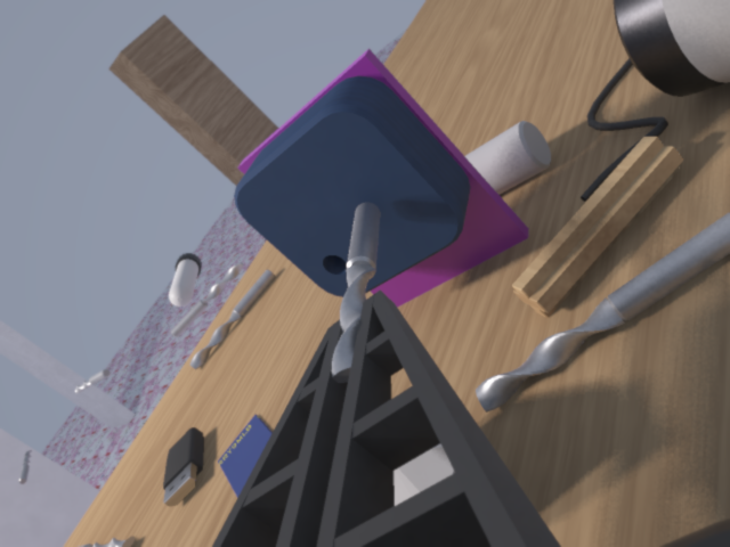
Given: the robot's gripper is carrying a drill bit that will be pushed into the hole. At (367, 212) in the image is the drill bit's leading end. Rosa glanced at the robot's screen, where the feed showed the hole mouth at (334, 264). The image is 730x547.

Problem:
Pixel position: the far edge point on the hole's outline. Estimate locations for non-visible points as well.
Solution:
(331, 273)
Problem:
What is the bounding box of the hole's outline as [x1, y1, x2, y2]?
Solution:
[322, 255, 347, 274]
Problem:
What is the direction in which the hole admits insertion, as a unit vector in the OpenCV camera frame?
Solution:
[0.23, -0.65, 0.73]
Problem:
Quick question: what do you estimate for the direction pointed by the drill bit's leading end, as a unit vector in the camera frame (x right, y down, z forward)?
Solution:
[0.06, -0.53, 0.85]
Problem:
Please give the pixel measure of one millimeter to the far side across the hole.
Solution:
2.5
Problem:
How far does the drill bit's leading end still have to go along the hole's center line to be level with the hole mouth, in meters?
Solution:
0.0024 m
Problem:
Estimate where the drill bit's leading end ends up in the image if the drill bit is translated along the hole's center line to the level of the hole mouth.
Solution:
(369, 207)
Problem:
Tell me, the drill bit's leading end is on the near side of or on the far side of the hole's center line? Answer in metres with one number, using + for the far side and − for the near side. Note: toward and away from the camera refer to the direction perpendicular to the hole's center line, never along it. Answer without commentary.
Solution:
-0.0241
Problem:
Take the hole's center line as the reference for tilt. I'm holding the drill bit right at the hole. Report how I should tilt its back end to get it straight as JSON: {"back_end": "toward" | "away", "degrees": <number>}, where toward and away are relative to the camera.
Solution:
{"back_end": "away", "degrees": 12}
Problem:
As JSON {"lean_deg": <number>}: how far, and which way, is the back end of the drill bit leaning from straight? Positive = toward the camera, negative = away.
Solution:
{"lean_deg": 12}
